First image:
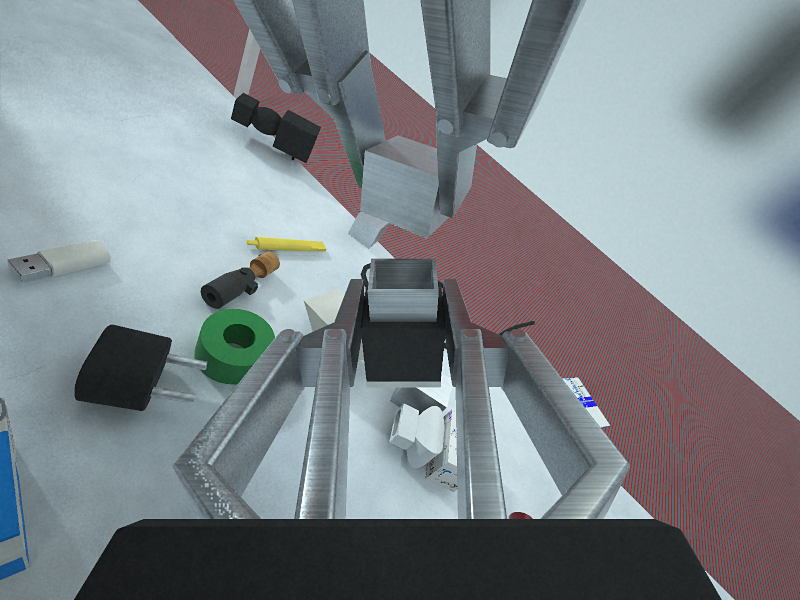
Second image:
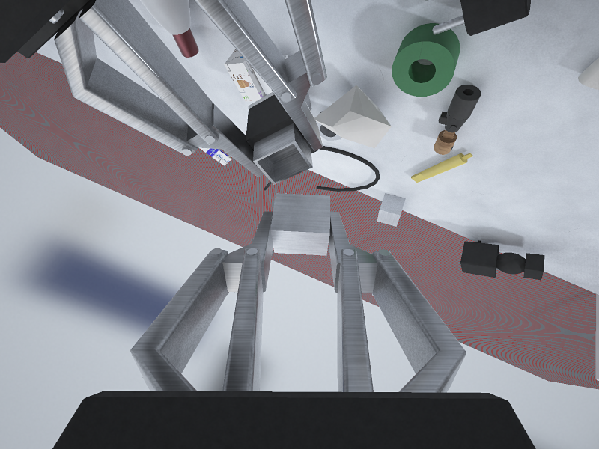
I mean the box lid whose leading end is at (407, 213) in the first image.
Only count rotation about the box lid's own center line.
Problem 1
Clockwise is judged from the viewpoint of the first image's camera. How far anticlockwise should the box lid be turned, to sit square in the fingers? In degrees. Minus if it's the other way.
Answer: 0

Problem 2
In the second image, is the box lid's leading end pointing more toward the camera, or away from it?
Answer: Away

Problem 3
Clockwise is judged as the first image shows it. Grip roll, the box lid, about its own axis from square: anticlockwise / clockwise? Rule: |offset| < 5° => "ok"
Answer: ok

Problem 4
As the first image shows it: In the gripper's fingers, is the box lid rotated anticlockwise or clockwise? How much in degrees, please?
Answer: 0°
